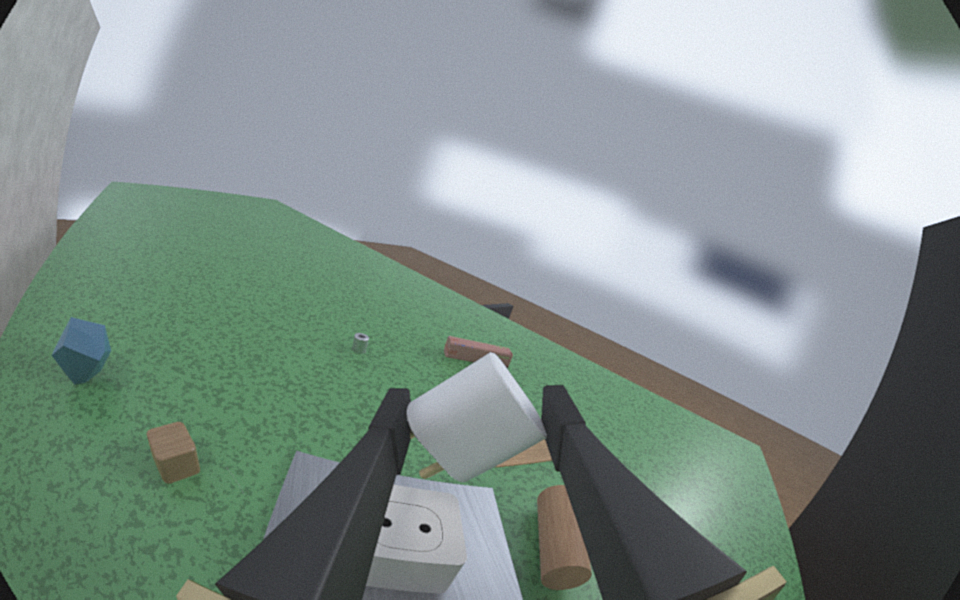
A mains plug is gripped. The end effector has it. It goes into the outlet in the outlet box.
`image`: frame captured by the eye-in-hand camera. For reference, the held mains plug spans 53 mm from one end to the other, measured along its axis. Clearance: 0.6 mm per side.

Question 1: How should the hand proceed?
Swing the mains plug's tail end 38 degrees to the left and 6 degrees nearer to the camera, pivoting on its lower end. Roll it 11 degrees anticlockwise, as seen from its tail end. Move the mains plug 8.0 mm to the right. Then push it straight in.
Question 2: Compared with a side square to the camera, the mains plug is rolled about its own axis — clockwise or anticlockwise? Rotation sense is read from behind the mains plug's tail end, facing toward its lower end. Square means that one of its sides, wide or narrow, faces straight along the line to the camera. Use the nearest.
Anticlockwise
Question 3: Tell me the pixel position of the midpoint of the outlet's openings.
[405, 525]
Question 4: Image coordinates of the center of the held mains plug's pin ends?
[407, 459]
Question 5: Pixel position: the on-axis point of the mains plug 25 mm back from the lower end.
[457, 432]
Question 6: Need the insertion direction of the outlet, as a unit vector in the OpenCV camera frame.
[-0.31, 0.92, 0.23]
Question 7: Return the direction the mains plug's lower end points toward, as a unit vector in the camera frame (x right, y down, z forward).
[-0.83, 0.55, 0.09]
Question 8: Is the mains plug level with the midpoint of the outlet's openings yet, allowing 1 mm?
No
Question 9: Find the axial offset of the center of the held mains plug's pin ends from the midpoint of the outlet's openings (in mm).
43.7
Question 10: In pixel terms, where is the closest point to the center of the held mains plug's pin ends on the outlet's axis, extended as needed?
[426, 465]
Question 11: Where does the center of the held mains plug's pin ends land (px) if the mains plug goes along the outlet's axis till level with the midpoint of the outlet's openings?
[389, 520]
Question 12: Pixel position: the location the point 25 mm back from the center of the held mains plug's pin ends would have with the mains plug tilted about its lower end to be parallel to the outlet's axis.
[421, 411]
